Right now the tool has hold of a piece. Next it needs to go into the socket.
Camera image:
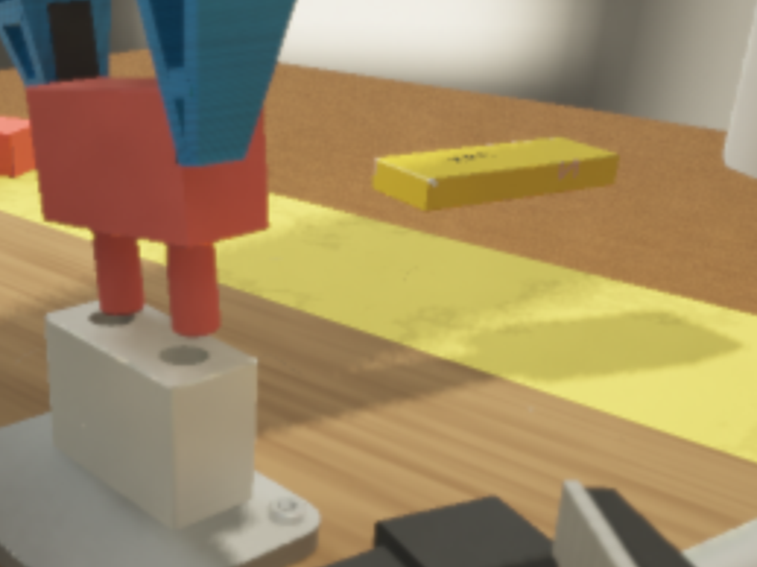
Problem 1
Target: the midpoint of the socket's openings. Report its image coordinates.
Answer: (146, 335)

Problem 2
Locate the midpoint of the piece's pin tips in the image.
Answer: (158, 320)

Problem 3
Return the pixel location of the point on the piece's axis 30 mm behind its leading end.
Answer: (139, 121)

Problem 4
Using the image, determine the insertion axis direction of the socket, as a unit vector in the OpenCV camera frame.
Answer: [-0.01, 0.87, 0.48]

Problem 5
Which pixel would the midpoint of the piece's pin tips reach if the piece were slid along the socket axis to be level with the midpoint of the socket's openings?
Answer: (158, 331)

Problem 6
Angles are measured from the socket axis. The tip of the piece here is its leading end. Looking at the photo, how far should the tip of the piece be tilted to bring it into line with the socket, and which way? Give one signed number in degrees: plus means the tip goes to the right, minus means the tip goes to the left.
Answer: -4°

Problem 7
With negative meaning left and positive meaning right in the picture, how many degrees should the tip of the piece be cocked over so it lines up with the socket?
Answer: -4°

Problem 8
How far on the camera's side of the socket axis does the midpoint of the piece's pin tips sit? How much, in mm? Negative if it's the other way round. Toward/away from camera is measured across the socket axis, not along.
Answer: -1.7

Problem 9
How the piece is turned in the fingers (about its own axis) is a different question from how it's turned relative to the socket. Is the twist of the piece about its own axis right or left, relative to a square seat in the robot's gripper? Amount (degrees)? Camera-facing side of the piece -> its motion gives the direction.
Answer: right, 12 degrees

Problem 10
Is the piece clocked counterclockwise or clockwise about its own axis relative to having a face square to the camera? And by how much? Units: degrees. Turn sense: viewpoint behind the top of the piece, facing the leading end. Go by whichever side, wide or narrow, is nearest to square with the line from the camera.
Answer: counterclockwise, 36 degrees

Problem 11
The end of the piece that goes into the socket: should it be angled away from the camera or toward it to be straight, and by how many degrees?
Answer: Away from the camera, 6°

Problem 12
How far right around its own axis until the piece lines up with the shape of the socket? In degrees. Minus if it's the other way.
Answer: -1

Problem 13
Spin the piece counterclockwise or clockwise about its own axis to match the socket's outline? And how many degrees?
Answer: clockwise, 1 degree

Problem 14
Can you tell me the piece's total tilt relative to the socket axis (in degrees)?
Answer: 8 degrees

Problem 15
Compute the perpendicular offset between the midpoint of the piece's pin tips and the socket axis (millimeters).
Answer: 2.6 mm
